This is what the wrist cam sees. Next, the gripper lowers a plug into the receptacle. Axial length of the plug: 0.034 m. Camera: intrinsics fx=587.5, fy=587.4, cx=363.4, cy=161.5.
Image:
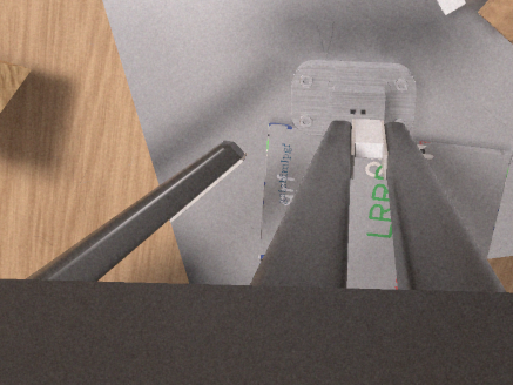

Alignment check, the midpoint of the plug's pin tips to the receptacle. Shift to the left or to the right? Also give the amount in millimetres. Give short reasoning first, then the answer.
Leading end at (366, 120), receptacle at (358, 112)
Gap along the axis ≈ 5.9 mm
Pushed straight in, it lands at (366, 115)
Its miss has a component of 8.5 px to the right
Scale that way ≈ 2.92 px/mm
Offset = 8.5 / 2.92 = 2.9 mm
Answer: left, 2.9 mm

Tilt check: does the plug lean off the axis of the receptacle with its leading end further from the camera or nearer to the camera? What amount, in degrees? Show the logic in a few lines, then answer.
Leading end at (366, 120)
30 mm back along its center line: (368, 146)
If it were straight, that would be at (368, 152)
The difference has a component of 6.3 px nearer to the camera
At about 3.26 px/mm, that's 6.3 / 3.26 = 1.9 mm
Its tail end leans asin(1.9 / 30) = 4° that way, so its leading end points further from the camera
Answer: further, 4 degrees

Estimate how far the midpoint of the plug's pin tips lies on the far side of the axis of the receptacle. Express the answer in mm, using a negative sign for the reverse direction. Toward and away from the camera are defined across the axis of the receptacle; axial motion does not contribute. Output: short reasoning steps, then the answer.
Leading end at (366, 120), receptacle at (358, 112)
Gap along the axis ≈ 5.9 mm
Pushed straight in, it lands at (366, 115)
Its miss has a component of 3.1 px further from the camera
Scale that way ≈ 2.79 px/mm
Offset = 3.1 / 2.79 = 1.1 mm
Answer: 1.1
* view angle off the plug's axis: 14 degrees
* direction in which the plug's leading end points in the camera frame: [-0.01, -0.32, 0.95]
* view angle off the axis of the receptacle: 17 degrees
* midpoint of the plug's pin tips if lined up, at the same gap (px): (358, 117)
